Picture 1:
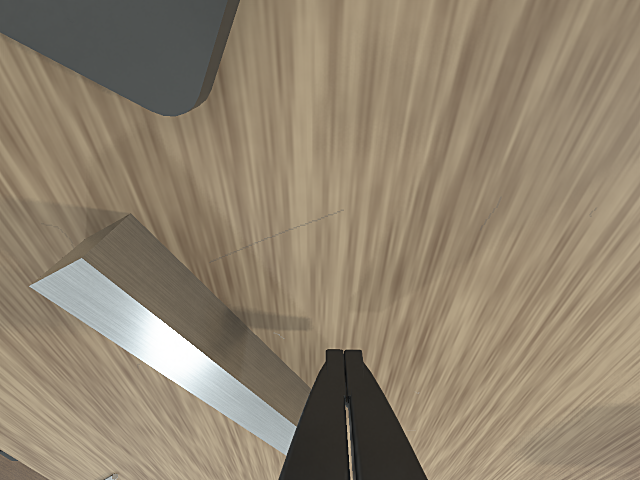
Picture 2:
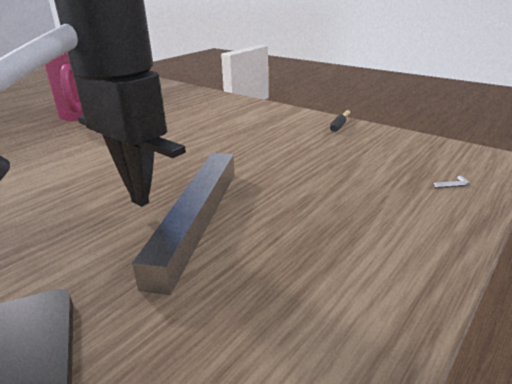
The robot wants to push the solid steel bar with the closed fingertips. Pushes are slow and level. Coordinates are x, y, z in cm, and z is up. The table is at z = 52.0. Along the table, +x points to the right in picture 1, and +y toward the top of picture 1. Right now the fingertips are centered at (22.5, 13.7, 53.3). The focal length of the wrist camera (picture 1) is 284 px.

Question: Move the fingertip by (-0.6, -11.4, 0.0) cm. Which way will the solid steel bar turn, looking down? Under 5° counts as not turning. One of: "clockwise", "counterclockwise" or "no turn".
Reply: clockwise

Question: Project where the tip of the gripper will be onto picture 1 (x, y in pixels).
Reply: (324, 459)
